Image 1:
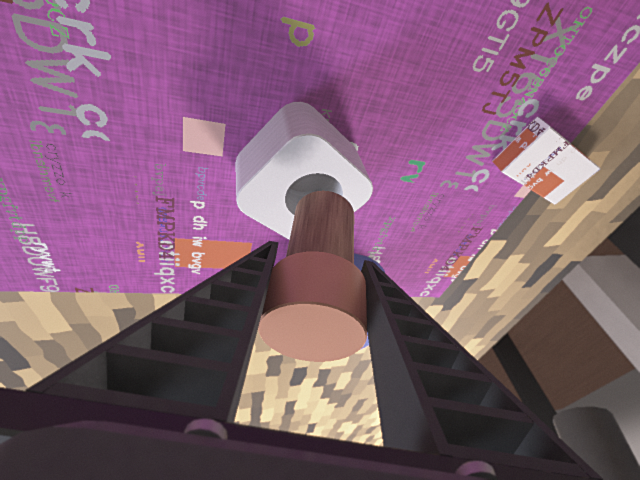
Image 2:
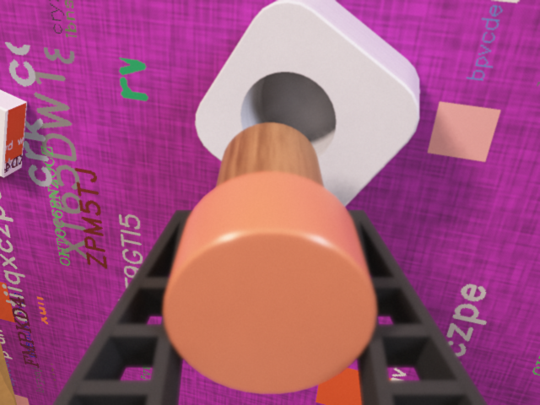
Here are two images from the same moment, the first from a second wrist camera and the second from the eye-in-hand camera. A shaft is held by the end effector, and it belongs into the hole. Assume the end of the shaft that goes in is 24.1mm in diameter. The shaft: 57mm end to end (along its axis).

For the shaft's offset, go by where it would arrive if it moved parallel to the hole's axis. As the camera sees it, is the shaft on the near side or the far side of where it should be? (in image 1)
the near side
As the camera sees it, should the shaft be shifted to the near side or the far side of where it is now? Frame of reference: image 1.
the far side
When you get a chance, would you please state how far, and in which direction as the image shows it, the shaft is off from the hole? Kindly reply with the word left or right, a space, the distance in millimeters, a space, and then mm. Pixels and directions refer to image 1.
right 2.7 mm
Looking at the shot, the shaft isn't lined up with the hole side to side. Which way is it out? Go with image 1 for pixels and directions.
Right
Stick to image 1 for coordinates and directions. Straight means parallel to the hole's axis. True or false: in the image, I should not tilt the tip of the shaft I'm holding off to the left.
False
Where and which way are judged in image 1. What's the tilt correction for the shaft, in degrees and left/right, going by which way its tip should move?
14° left
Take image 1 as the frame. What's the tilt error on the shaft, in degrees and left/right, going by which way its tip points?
14° right
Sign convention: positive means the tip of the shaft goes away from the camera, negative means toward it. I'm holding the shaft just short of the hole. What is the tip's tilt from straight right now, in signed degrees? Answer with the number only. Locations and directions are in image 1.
6
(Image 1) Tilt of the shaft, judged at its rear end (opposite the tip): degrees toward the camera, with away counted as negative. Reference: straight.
6°
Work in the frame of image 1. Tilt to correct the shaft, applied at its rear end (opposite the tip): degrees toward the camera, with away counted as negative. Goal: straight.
-6°
